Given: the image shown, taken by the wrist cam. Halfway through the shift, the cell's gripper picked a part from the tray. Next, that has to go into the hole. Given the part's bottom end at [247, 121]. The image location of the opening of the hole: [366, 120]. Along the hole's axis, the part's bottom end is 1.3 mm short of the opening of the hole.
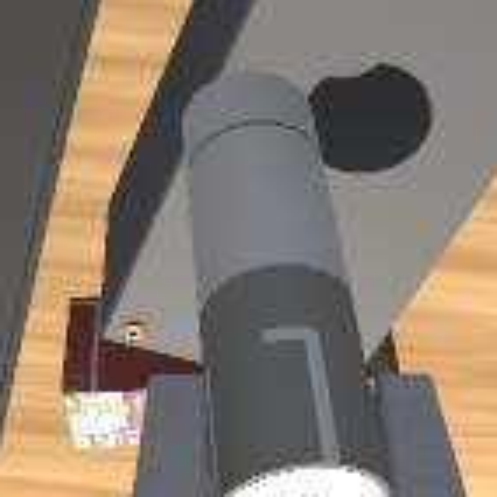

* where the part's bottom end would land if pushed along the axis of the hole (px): [246, 117]
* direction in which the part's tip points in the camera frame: [-0.06, -0.77, 0.63]
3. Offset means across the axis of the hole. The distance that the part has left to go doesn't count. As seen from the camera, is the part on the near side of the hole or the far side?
near
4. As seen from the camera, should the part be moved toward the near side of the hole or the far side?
far
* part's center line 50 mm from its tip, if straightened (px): [268, 347]
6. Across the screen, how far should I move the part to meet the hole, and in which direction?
19 mm to the right
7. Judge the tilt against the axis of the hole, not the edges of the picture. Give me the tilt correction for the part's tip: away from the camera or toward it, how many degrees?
Away from the camera, 7°
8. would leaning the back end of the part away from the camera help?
no
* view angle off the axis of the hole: 35 degrees
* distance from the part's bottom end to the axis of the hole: 20 mm
